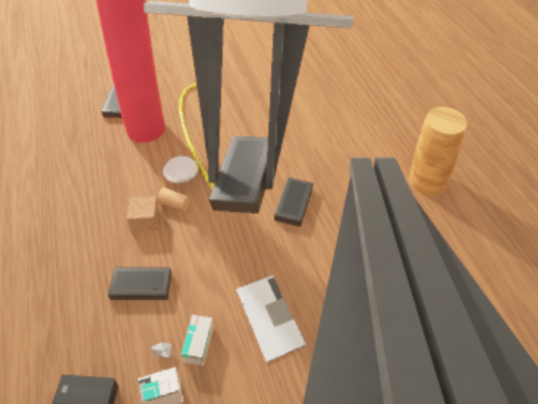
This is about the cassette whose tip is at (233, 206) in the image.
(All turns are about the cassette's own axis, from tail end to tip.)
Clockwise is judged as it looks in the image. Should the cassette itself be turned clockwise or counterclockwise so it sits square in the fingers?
Clockwise

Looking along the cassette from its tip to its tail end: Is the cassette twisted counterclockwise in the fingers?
Yes
